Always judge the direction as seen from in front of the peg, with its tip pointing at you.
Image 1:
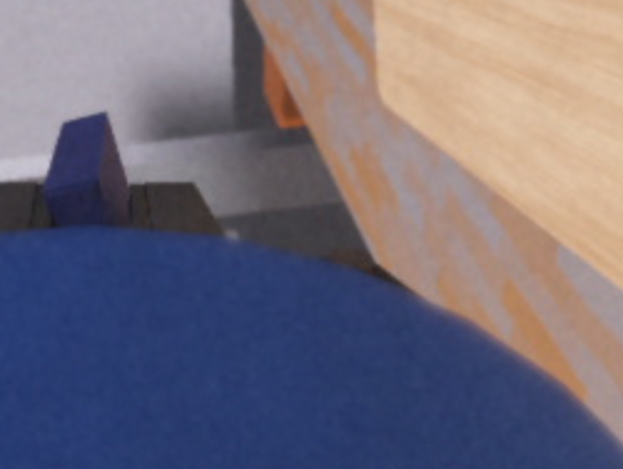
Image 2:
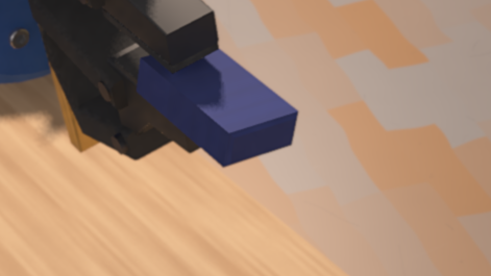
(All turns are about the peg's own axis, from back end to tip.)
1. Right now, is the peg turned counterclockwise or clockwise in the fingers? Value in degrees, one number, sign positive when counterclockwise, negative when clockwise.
-16.1
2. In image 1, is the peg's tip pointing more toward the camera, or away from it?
away
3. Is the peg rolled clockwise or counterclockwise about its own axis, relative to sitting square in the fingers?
clockwise
